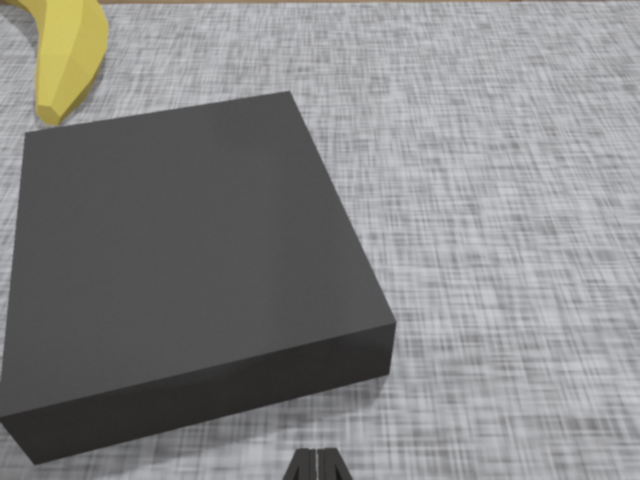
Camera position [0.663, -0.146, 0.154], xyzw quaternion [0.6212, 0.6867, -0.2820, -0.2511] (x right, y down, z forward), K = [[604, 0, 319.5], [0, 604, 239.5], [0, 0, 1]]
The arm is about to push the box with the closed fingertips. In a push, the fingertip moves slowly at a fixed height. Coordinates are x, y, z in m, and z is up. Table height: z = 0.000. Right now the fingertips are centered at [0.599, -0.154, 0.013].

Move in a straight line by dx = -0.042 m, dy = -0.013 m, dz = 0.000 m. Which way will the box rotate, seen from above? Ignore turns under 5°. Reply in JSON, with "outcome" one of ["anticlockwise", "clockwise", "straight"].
{"outcome": "anticlockwise"}
